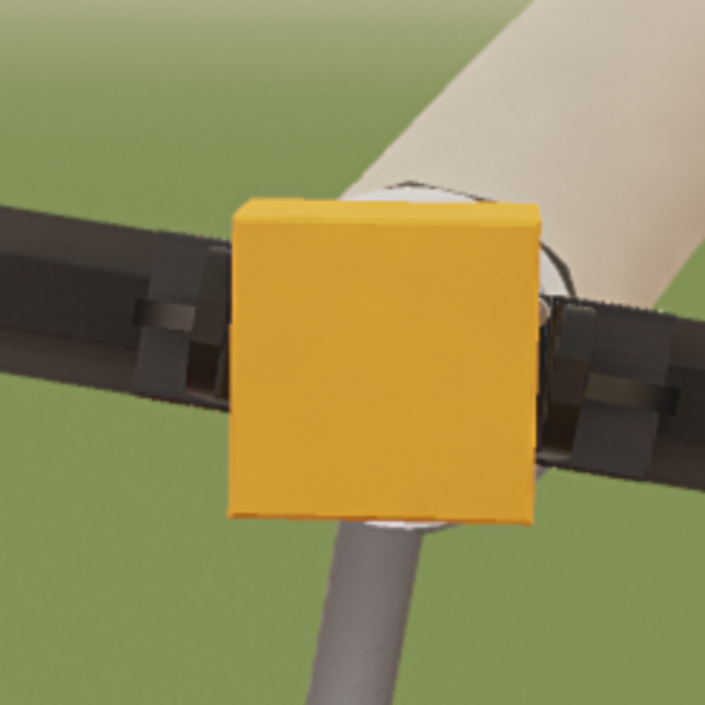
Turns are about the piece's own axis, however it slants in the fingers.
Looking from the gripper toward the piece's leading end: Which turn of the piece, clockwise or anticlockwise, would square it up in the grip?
anticlockwise
